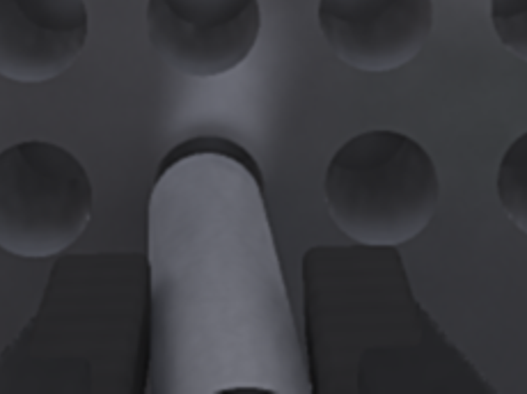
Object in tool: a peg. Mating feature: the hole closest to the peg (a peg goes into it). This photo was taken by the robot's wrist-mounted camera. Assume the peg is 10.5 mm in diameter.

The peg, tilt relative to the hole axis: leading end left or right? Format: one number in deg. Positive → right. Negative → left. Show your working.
Leading end at (205, 211)
20 mm back along its center line: (221, 330)
If it were straight, that would be at (198, 333)
The difference has a component of 22.6 px right
At about 13.56 px/mm, that's 22.6 / 13.56 = 1.7 mm
Its rear end leans asin(1.7 / 20) = 5° that way, so its leading end points left
Final answer: -5
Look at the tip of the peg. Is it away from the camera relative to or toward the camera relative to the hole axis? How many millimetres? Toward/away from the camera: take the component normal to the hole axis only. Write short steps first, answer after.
Leading end at (205, 211), hole at (208, 193)
Gap along the axis ≈ 4.0 mm
Pushed straight in, it lands at (206, 192)
Its miss has a component of 0.7 px toward the camera
Scale that way ≈ 10.5 px/mm
Offset = 0.7 / 10.5 = 0.1 mm
Final answer: Toward, 0.1 mm
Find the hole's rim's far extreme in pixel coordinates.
(205, 251)
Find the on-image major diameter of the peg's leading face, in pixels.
117 px
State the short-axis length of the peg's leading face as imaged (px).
111 px
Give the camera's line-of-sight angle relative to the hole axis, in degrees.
23°
